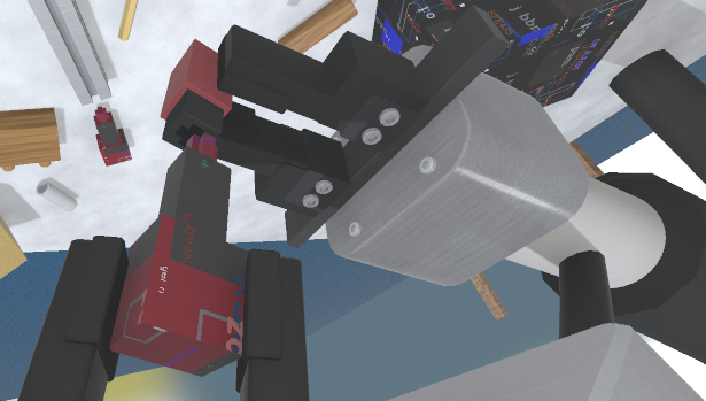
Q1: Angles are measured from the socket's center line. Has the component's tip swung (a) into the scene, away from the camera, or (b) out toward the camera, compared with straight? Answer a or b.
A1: b
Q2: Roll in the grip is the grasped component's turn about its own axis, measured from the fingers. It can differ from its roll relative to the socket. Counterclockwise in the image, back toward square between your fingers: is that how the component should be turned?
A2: Yes
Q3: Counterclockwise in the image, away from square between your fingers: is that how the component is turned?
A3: No
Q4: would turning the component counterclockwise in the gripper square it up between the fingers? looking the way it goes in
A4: yes
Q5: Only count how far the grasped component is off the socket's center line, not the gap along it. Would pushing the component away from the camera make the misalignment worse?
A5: Yes
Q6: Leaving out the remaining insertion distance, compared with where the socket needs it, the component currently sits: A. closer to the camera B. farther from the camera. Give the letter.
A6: B
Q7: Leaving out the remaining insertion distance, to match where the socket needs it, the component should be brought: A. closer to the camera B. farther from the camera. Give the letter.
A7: A
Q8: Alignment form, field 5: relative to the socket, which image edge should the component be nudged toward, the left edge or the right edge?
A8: Left edge
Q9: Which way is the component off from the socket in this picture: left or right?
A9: right
